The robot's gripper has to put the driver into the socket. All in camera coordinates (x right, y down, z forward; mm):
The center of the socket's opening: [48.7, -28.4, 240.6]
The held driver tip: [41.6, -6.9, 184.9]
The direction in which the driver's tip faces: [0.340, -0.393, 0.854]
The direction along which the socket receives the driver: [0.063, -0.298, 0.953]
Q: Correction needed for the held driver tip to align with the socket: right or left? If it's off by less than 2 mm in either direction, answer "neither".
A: Right
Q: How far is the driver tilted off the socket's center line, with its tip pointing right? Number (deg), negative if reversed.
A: 16.3
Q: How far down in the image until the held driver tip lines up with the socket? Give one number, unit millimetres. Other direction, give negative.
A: -3.8
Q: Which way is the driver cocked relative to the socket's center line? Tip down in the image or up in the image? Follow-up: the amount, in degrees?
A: 6.9 degrees up
